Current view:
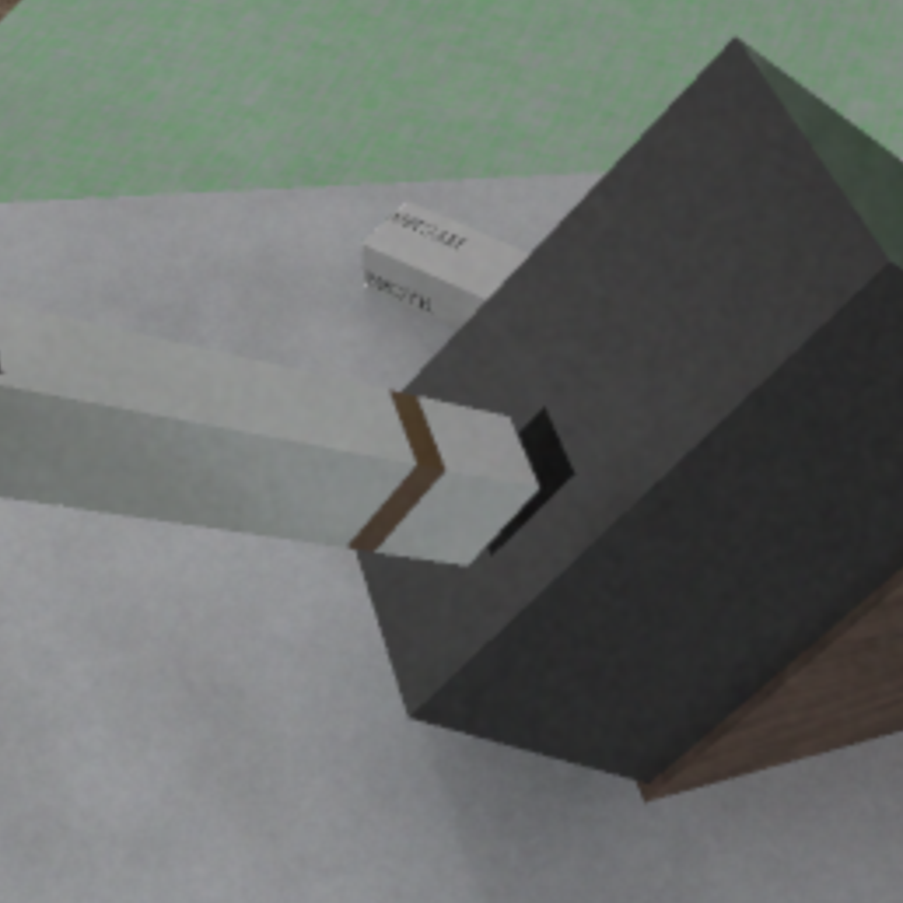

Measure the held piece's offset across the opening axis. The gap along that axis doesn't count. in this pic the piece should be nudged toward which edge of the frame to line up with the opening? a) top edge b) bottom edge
a
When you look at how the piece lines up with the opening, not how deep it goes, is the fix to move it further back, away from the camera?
Yes
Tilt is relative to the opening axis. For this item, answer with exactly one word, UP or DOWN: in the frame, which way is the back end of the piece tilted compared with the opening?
DOWN
